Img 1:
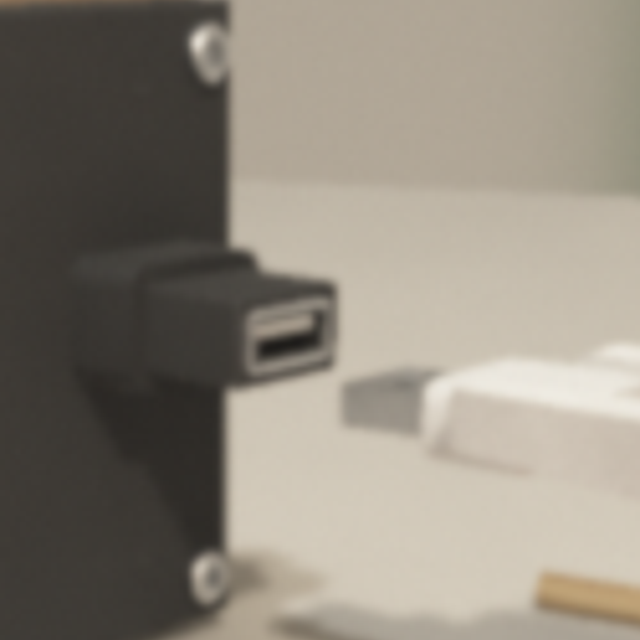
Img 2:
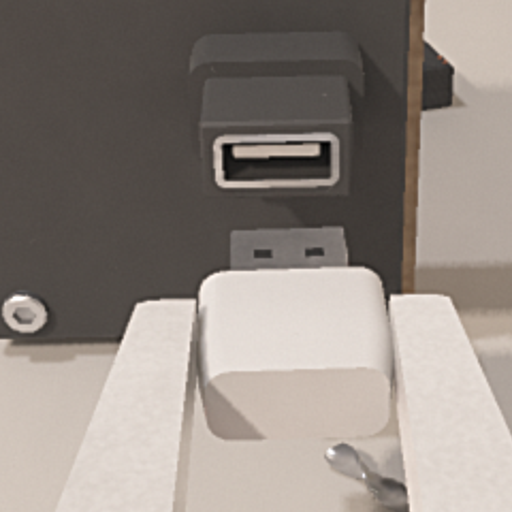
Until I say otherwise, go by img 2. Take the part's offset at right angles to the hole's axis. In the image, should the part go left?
Yes
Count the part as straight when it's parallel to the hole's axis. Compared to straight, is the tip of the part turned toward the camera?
No
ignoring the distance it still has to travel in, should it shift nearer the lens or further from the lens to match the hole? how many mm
nearer the lens, 5 mm
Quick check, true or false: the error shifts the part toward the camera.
False
